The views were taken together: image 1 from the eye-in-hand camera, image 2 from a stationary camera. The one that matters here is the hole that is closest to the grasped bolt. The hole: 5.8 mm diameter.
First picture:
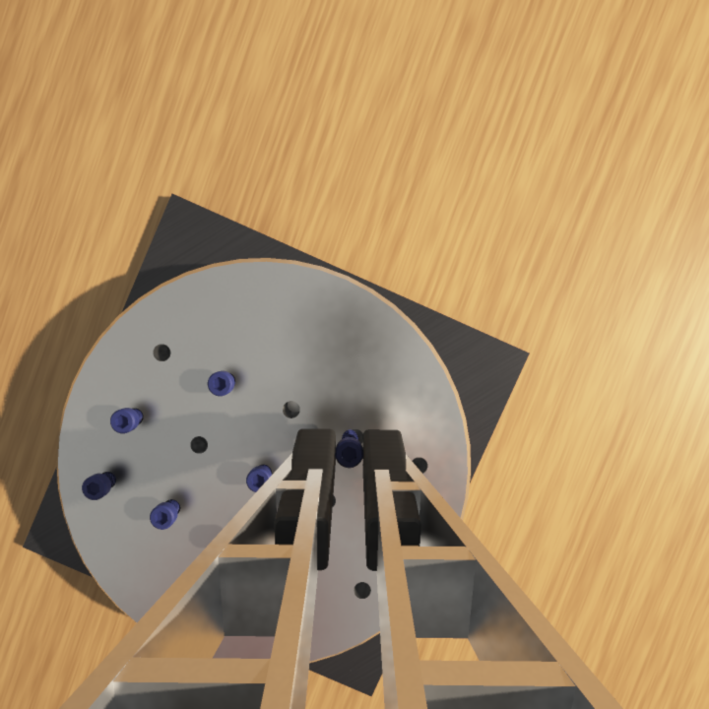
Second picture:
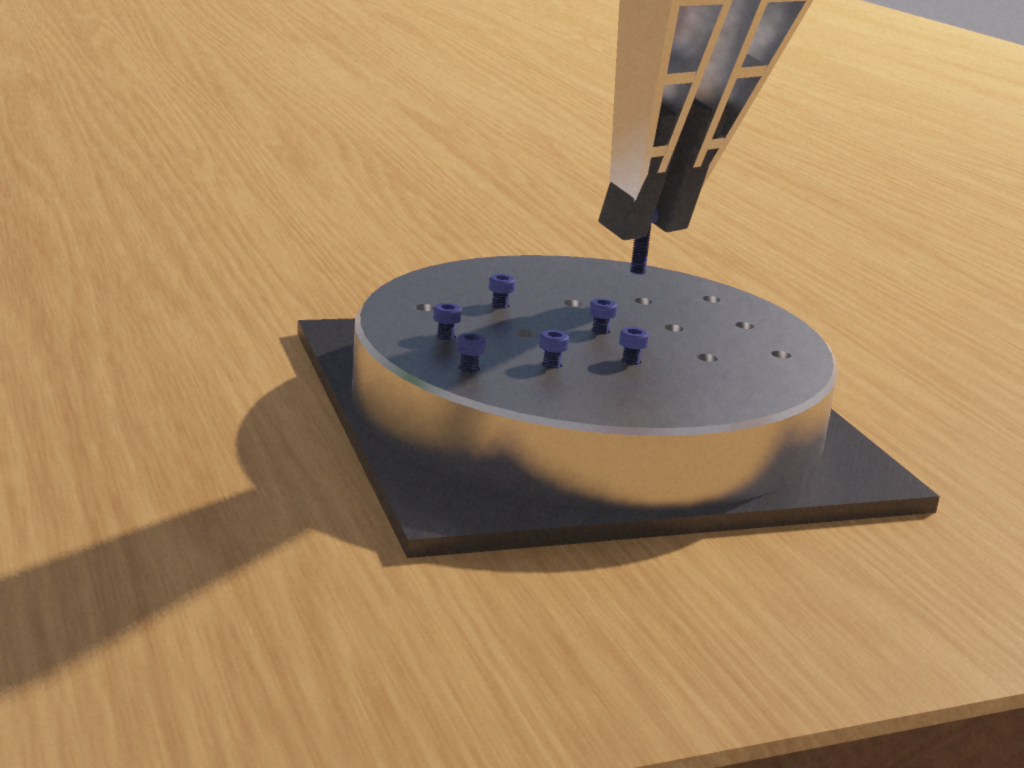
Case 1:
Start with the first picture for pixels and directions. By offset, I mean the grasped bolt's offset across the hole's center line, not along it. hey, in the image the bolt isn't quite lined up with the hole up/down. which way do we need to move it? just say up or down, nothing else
down

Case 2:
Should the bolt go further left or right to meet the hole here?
right

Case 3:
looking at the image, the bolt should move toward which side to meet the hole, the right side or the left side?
the right side

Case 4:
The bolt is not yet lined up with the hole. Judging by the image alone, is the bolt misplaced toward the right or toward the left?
Toward the left
